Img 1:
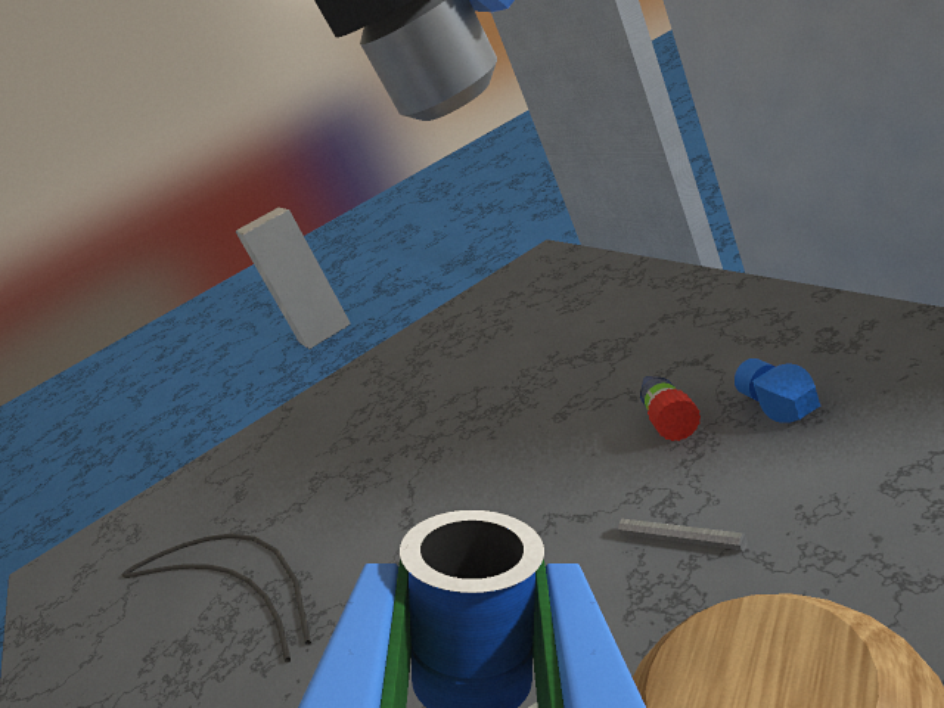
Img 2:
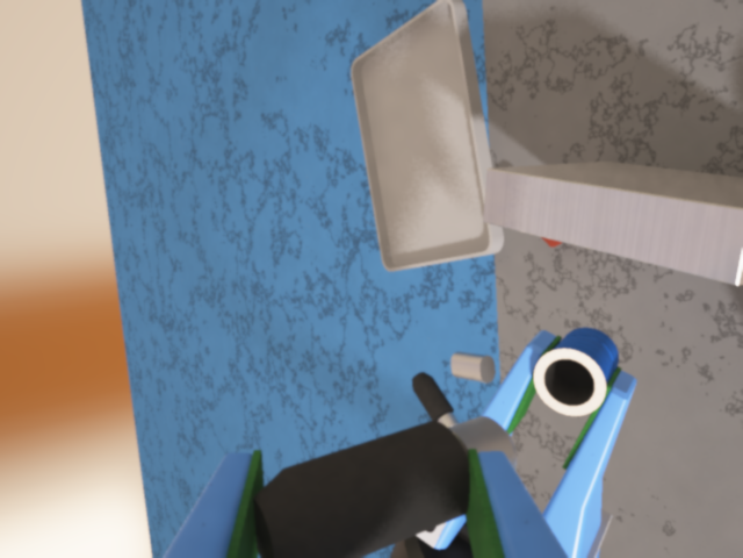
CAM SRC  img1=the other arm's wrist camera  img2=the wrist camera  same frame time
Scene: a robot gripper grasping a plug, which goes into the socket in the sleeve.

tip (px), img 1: x=455, y=100
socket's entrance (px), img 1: x=472, y=548
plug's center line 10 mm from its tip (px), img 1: x=417, y=28
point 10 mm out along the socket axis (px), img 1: x=472, y=486
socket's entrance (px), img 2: x=568, y=382
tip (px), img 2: x=500, y=447
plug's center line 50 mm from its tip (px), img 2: x=273, y=530
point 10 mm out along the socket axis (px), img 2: x=559, y=396
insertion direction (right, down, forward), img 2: [0.52, -0.26, 0.81]
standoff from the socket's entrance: 60.6 mm
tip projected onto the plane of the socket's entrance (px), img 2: x=577, y=347
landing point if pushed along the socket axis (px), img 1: x=458, y=507

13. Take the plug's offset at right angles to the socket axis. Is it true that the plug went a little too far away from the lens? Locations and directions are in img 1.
Yes

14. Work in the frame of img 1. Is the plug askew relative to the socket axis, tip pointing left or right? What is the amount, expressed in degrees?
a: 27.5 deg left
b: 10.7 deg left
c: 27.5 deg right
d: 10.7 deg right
c

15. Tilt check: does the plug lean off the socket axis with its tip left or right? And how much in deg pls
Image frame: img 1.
right, 27.5 deg

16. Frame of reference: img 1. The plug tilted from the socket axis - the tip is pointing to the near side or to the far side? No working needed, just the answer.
far side

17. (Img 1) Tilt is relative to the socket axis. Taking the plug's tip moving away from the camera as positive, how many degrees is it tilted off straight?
11.0°
